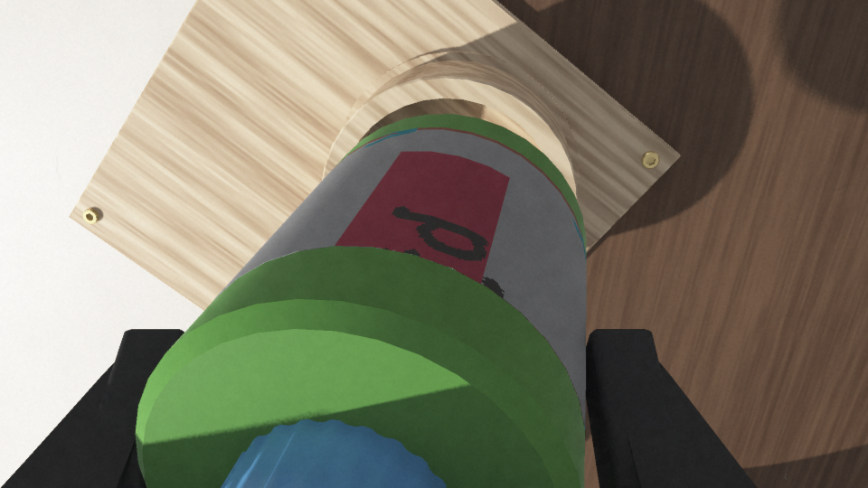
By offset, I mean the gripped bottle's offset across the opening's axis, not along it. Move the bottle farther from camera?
Yes
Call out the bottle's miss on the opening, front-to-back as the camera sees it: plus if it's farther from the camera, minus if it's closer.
-6.3 mm
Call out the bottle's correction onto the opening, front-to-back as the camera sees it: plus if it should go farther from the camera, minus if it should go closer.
+6.3 mm
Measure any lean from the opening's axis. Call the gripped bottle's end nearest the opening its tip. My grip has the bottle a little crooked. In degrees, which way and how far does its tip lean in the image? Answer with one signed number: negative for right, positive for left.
-4°
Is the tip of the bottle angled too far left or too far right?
Too far right
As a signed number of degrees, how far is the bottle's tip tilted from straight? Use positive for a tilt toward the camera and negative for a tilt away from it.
+5°
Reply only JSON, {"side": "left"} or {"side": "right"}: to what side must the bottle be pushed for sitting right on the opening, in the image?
{"side": "left"}
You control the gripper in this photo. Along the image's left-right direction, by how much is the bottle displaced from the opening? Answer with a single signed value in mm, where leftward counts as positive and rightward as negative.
-2.3 mm
